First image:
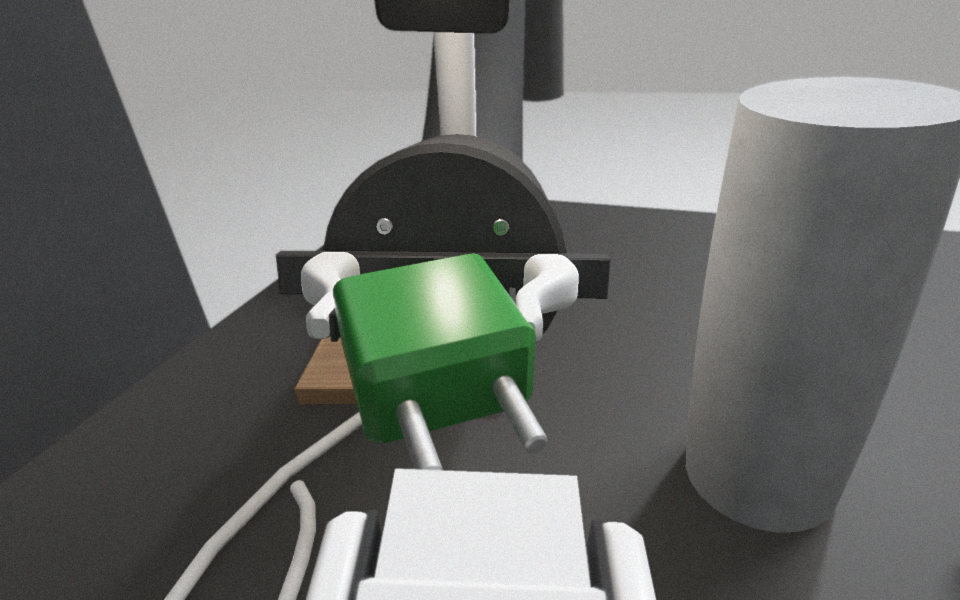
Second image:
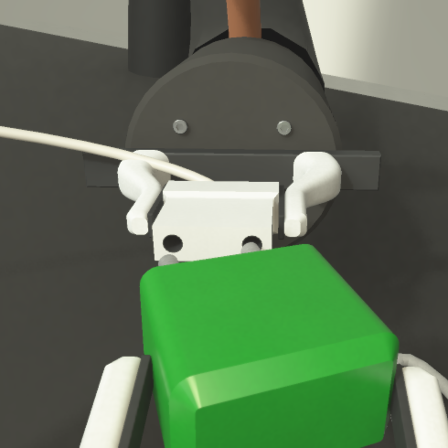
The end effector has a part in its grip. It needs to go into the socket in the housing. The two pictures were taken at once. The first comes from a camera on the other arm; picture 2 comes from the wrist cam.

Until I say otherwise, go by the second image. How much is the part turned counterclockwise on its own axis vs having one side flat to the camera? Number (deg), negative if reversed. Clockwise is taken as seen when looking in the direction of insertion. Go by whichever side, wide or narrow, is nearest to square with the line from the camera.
-23
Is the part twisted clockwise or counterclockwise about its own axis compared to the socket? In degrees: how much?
1° clockwise
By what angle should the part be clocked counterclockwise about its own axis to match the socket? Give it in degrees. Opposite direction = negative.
1
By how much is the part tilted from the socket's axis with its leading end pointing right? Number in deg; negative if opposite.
-21
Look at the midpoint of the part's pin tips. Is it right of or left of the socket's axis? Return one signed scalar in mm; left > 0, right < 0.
0
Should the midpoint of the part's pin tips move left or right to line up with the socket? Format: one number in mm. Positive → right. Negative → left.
0
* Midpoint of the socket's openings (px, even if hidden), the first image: [485, 490]
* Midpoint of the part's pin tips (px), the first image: [485, 461]
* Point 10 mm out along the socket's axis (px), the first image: [486, 442]
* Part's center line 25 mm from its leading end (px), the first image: [443, 368]
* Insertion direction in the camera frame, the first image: [-0.04, 0.58, -0.81]
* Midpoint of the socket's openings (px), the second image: [212, 244]
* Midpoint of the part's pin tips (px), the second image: [209, 255]
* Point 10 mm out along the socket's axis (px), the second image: [206, 264]
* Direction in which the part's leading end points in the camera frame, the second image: [-0.35, -0.34, 0.87]
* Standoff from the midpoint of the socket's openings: 6 mm
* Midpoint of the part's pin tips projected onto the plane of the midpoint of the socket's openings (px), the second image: [212, 244]
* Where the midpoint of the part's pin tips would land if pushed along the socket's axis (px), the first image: [484, 490]
